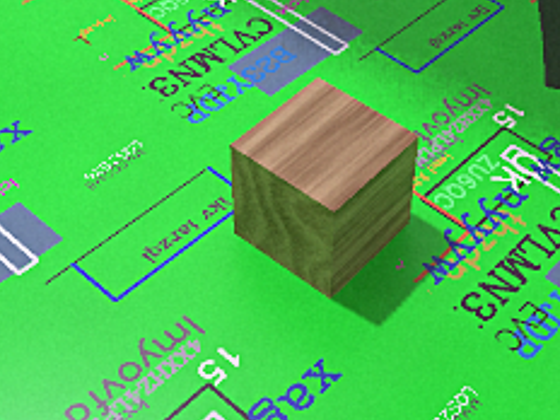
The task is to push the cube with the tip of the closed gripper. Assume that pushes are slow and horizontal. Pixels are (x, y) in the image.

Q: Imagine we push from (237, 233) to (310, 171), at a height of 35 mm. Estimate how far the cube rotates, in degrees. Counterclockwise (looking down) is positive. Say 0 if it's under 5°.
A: 0
